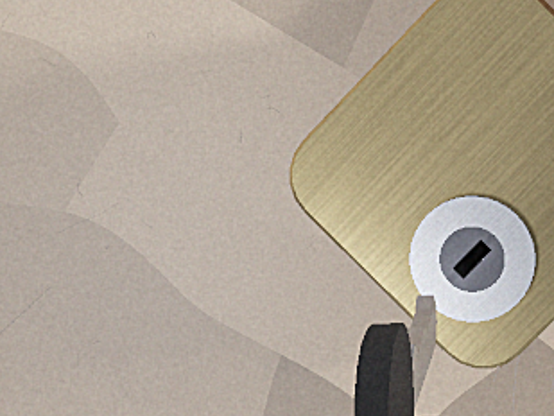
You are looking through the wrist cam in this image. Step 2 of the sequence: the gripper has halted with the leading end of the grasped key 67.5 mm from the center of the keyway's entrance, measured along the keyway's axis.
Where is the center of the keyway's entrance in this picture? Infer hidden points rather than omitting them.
[472, 259]
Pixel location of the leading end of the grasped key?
[428, 314]
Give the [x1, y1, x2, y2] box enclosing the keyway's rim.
[452, 239, 491, 279]
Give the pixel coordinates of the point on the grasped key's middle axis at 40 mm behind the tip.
[391, 410]
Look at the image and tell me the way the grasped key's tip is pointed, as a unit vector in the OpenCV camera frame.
[0.05, -0.16, 0.99]
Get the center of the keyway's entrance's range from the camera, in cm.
23.8 cm
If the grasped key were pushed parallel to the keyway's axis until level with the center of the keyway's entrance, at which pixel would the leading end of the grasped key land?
[476, 260]
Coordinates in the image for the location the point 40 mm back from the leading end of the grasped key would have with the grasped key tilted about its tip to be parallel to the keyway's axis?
[376, 373]
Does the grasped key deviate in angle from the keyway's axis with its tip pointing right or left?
left
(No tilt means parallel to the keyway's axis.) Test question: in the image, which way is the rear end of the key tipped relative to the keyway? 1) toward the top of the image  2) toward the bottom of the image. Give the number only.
2
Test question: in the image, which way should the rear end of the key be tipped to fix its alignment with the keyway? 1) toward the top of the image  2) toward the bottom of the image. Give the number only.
1
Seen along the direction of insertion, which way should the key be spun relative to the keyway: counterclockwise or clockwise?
It should be spun clockwise.
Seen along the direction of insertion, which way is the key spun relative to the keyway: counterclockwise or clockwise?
It's spun counterclockwise.
